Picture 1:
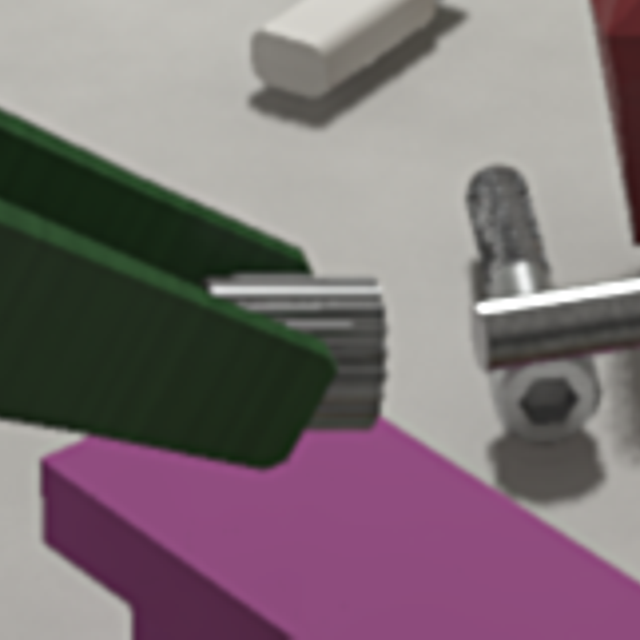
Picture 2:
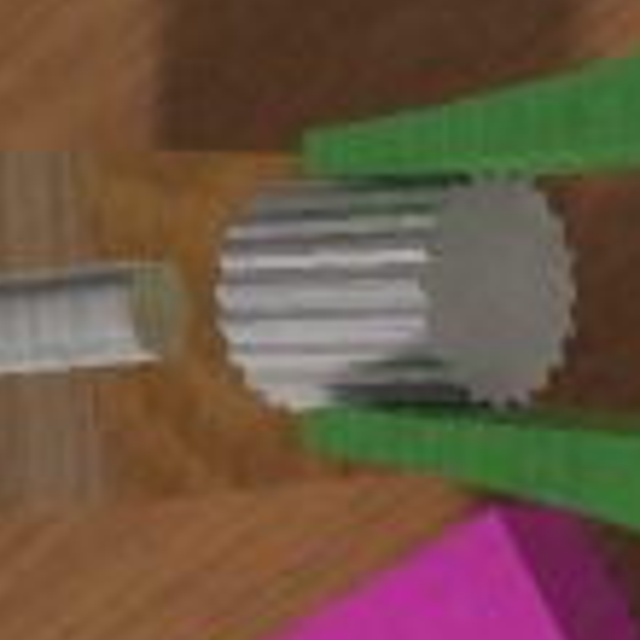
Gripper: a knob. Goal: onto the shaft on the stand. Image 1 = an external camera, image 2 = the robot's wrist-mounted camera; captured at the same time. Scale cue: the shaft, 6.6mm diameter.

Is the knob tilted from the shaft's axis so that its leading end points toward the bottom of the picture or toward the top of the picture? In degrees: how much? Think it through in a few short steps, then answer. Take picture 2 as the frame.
Leading end at (294, 295)
10 mm back along its center line: (422, 290)
If it were straight, that would be at (435, 280)
The difference has a component of 8.5 px toward the bottom of the picture
At about 16.77 px/mm, that's 8.5 / 16.77 = 0.5 mm
Its rear end leans asin(0.5 / 10) = 3° that way, so its leading end points toward the top of the picture
Final answer: up, 3 degrees
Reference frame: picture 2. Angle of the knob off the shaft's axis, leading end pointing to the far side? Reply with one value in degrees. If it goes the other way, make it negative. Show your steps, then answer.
If it were straight, the knob would be seen about 56° from end-on
It's seen about 48° from end-on
Its rear end leans 56 - 48 = 8° to the near side, so its leading end points to the far side
Final answer: 8
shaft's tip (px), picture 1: (478, 337)
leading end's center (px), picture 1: (371, 353)
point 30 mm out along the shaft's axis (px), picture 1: (159, 385)
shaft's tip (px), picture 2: (160, 308)
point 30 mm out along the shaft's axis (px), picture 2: (583, 266)
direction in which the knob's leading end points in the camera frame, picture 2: [-0.60, 0.03, 0.80]
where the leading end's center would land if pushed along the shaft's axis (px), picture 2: (160, 308)
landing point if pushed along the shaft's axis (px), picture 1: (478, 337)
